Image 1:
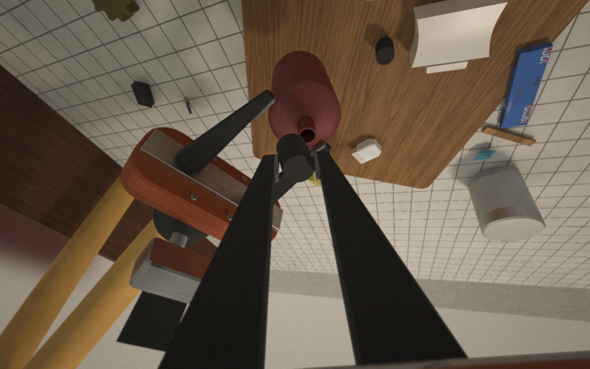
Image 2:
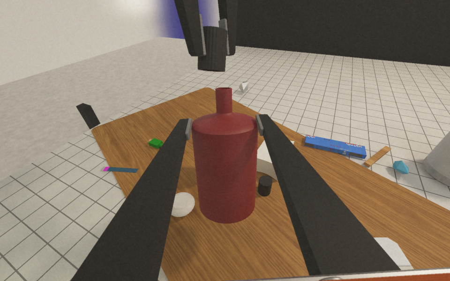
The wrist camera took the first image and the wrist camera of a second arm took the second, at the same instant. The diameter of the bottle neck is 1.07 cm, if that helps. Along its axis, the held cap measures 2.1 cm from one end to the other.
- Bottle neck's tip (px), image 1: (307, 136)
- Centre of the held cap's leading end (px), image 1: (291, 146)
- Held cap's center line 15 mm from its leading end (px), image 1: (296, 162)
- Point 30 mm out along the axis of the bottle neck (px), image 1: (311, 167)
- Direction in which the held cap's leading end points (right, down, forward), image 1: [-0.19, -0.63, 0.75]
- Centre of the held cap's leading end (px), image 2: (211, 70)
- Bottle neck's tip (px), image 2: (223, 88)
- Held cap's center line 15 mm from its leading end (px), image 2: (212, 42)
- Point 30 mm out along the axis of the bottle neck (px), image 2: (221, 34)
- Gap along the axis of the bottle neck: 11 mm
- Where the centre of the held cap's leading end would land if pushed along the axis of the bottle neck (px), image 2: (212, 90)
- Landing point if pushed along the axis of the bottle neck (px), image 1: (290, 136)

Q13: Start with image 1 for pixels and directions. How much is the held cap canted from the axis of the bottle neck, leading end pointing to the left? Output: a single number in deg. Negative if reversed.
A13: 9

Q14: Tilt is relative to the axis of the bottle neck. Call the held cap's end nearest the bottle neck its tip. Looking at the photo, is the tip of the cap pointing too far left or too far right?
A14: It's pointing too far left.

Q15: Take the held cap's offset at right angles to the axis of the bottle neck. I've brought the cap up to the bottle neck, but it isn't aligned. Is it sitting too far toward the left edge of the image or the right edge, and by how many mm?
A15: The left edge, 9 mm

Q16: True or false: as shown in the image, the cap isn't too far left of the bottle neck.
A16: False

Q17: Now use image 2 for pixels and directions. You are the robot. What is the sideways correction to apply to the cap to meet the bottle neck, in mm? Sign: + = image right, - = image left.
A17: +7 mm

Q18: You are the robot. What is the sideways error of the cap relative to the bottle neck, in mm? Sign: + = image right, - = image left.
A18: -7 mm
